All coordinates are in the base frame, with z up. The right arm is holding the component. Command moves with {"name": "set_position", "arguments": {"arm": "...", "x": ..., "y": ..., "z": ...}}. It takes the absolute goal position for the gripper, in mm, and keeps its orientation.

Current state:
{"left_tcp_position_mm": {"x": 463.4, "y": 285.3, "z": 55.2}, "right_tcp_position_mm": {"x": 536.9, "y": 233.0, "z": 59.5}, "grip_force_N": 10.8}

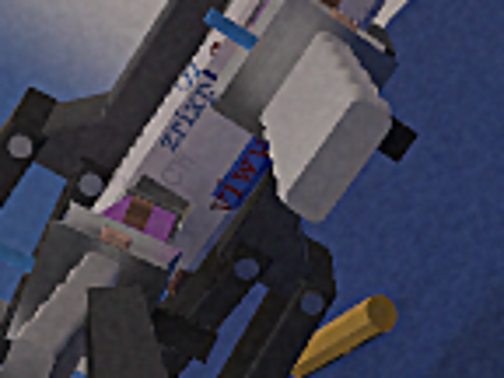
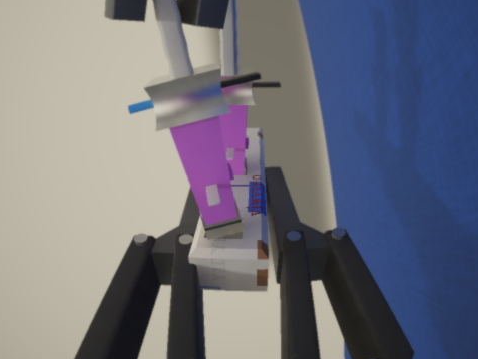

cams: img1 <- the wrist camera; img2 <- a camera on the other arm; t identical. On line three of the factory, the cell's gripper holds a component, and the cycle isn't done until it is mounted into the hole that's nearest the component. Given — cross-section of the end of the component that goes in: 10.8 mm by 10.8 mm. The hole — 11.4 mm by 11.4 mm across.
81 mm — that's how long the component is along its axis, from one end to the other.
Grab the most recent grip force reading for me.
10.8 N
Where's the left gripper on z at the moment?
55.2 mm
